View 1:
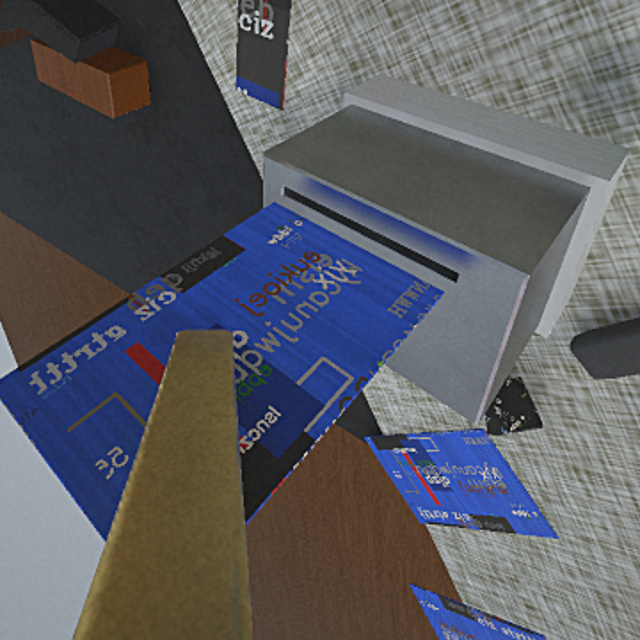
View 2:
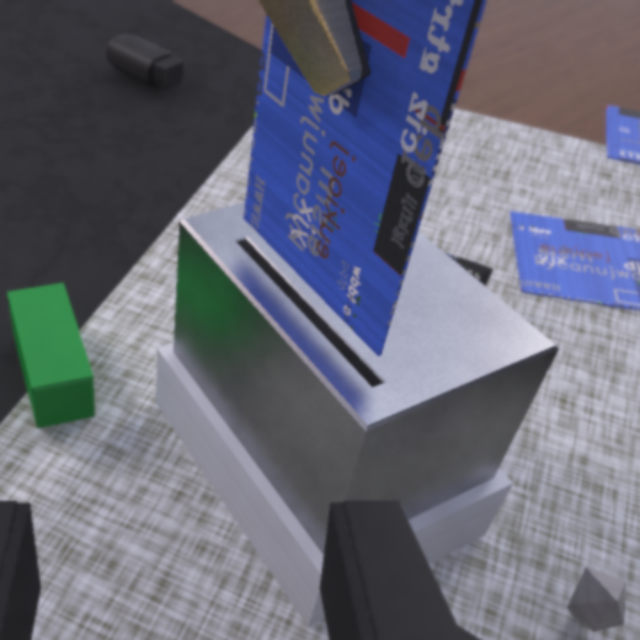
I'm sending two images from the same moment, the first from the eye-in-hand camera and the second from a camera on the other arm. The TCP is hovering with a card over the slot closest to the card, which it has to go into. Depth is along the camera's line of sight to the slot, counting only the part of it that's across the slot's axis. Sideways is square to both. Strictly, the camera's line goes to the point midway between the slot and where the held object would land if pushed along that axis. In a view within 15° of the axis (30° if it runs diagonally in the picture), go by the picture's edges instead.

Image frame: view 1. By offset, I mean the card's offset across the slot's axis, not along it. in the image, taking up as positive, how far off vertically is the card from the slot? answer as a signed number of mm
-0.9 mm
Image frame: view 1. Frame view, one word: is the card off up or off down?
down
